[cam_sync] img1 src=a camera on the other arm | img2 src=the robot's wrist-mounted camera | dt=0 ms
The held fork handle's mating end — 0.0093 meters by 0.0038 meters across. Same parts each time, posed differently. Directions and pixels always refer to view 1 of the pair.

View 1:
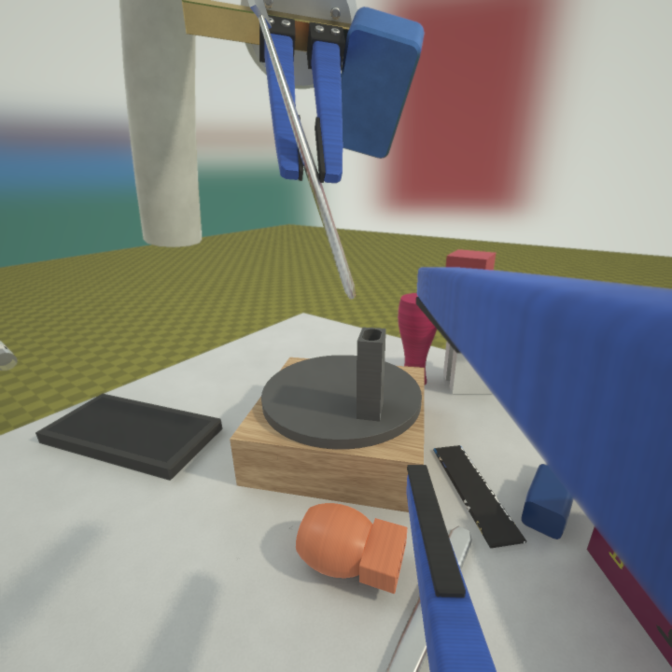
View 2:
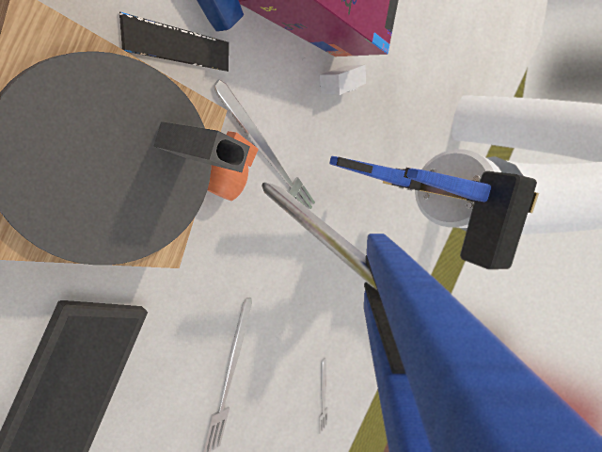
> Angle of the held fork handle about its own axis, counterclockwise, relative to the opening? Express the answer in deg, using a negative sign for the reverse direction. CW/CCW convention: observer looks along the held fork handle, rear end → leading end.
5
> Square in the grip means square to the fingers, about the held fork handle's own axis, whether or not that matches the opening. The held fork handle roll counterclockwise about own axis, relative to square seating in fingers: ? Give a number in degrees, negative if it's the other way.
-18
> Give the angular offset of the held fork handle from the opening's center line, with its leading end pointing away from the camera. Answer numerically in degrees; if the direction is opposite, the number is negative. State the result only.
-3
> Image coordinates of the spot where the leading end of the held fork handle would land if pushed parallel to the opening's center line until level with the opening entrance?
x=352, y=337
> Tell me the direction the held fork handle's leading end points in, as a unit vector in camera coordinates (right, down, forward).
[0.32, 0.90, 0.30]

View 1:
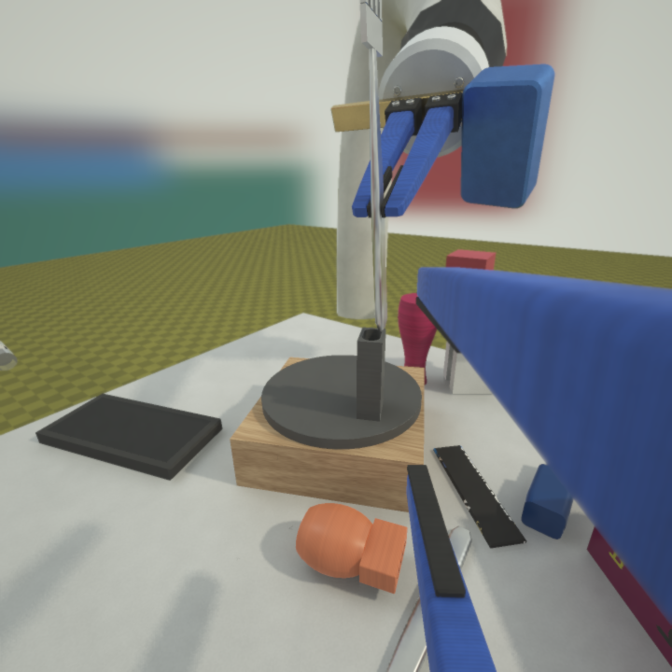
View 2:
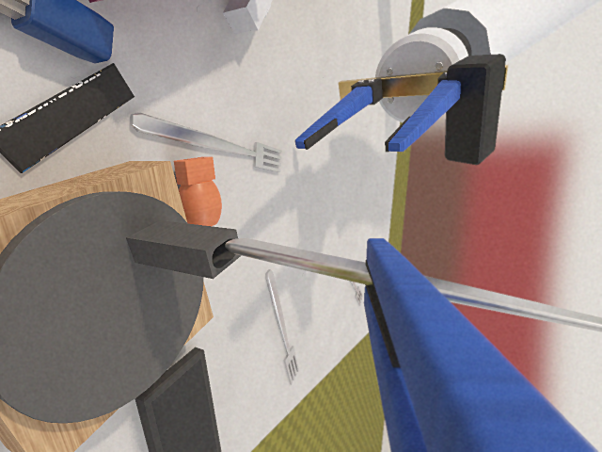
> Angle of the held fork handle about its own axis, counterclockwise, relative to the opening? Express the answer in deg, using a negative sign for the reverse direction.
-10
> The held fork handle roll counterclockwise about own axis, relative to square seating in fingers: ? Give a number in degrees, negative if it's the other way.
0
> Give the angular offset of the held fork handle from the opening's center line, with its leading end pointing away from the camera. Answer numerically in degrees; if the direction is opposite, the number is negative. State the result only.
-1
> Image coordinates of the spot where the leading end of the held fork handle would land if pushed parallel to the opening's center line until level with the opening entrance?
x=381, y=335
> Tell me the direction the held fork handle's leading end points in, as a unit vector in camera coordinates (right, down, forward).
[0.07, 0.93, 0.36]

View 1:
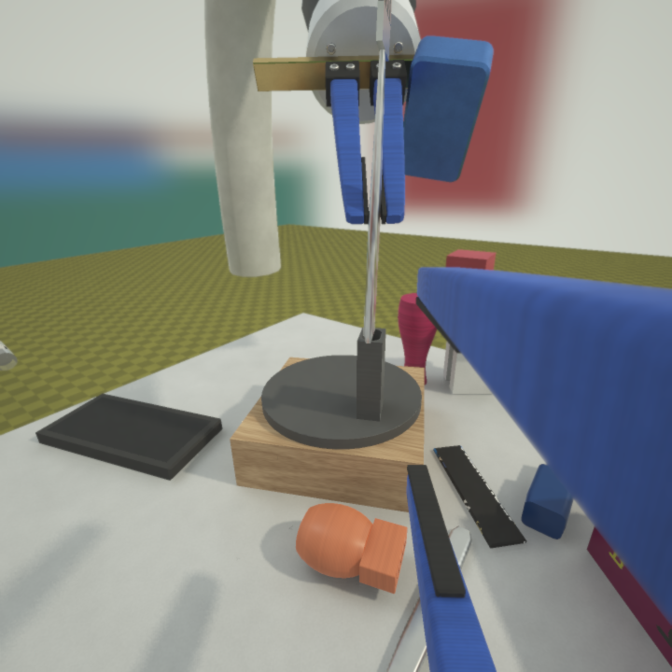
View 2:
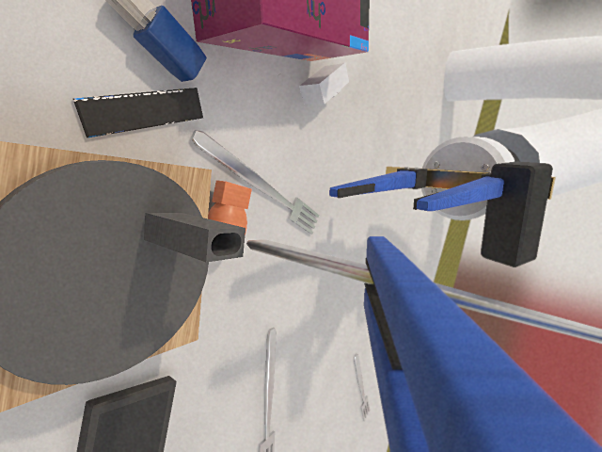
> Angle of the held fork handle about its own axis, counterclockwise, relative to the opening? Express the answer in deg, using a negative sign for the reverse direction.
-1
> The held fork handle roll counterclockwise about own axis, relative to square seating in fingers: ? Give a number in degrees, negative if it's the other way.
-13
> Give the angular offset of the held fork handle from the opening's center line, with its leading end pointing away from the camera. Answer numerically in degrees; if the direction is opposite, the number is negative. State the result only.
-4
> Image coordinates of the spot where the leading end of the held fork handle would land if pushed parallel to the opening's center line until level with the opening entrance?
x=368, y=344
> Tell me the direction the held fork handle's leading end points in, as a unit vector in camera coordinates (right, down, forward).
[-0.02, 0.94, 0.33]

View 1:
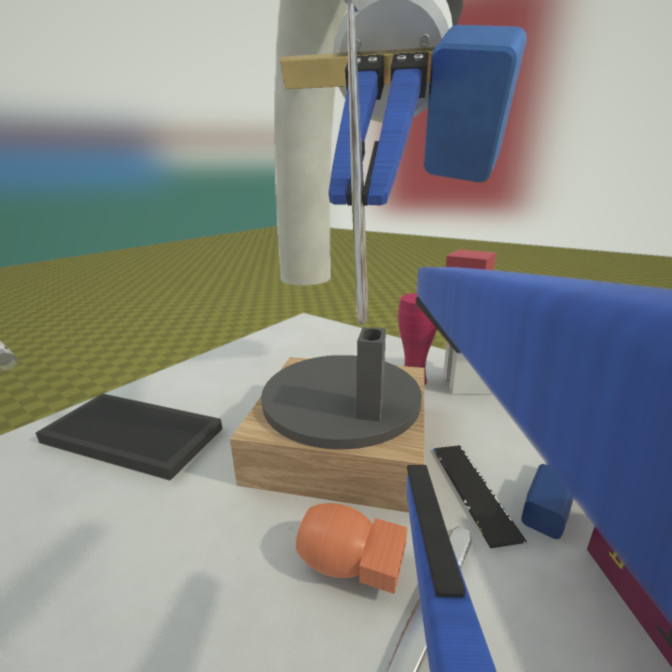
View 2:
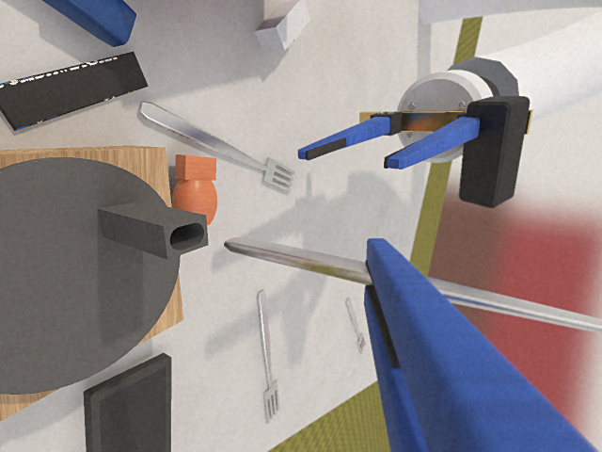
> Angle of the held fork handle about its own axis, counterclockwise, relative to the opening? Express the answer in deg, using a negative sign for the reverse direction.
0
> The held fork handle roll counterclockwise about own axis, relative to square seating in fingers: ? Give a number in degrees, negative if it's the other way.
0
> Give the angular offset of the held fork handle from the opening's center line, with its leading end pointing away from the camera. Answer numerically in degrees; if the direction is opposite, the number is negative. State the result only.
7
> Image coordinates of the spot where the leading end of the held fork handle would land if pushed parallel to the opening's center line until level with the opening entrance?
x=362, y=342
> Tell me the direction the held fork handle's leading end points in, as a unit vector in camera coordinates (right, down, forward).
[0.07, 0.87, 0.49]

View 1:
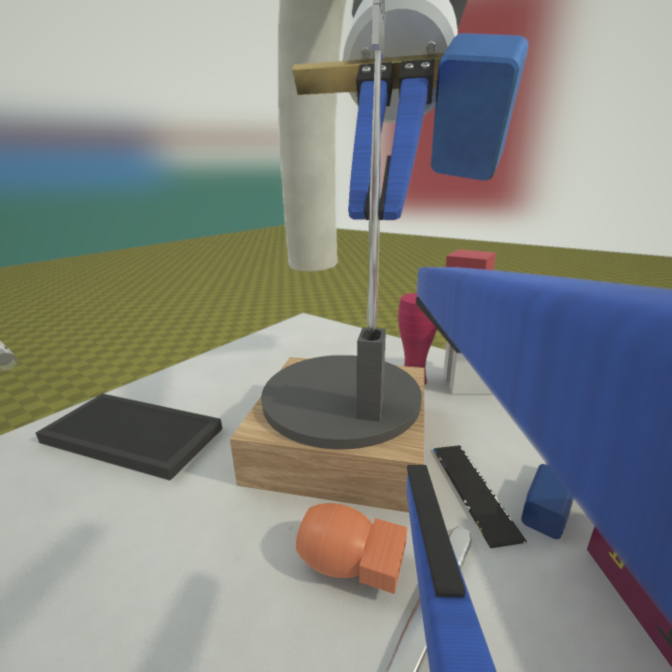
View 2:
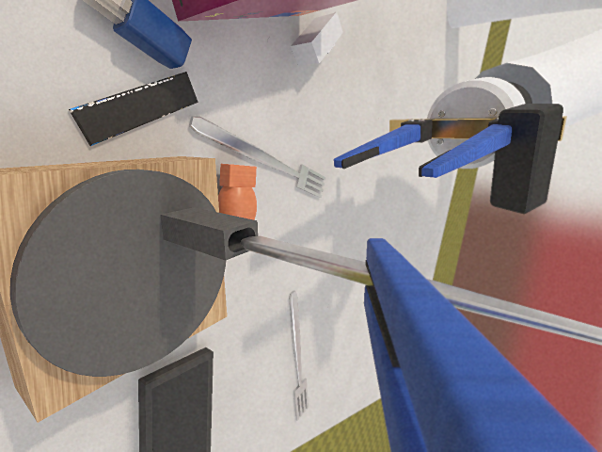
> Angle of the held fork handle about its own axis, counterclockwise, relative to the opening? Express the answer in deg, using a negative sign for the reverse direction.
0
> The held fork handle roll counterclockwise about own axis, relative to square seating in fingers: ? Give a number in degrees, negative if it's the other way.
0
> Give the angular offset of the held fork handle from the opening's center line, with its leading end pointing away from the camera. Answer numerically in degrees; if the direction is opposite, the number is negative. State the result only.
0
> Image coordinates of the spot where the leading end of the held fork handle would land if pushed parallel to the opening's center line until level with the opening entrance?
x=372, y=334
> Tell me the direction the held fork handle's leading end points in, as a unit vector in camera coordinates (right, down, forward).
[0.02, 0.92, 0.39]
